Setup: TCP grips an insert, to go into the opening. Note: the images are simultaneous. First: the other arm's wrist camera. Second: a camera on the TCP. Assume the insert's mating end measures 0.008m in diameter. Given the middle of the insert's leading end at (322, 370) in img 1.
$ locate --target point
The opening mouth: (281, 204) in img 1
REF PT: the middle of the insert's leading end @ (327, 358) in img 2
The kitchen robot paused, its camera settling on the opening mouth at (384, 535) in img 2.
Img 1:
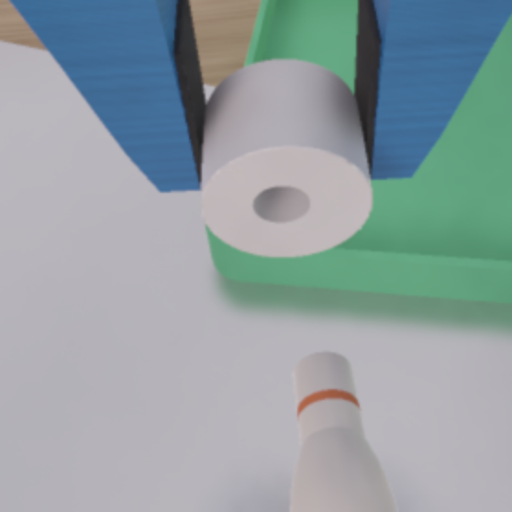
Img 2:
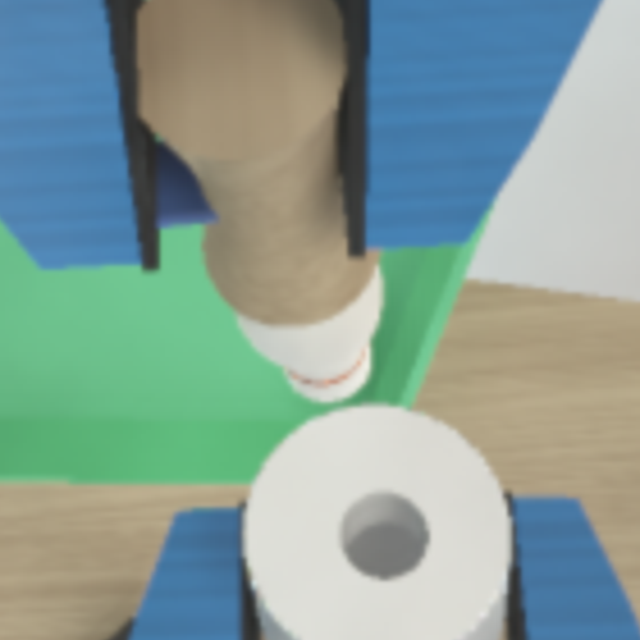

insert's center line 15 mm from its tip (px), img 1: (338, 481)
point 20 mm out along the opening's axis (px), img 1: (288, 328)
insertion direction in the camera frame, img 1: [-0.03, -0.66, 0.75]
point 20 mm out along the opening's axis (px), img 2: (378, 453)
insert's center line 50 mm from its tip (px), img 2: (262, 144)
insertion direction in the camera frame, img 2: [0.10, 0.60, 0.80]
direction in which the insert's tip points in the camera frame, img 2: [0.14, 0.47, 0.87]
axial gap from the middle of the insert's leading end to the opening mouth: 21.4 mm
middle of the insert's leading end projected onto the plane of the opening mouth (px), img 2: (337, 451)
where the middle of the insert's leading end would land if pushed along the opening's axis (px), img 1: (310, 238)
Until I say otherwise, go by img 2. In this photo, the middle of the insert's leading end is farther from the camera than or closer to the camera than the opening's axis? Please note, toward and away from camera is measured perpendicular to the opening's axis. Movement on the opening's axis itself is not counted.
farther
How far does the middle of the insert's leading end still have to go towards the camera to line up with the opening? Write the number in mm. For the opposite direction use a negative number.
8.6
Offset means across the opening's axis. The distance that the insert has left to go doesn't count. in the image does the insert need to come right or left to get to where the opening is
right
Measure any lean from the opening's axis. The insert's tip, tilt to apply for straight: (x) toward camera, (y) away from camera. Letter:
x
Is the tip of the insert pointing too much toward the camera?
No
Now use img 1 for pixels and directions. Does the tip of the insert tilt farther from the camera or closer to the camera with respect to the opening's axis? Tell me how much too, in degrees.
farther, 8.4°
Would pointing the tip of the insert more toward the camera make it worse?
No
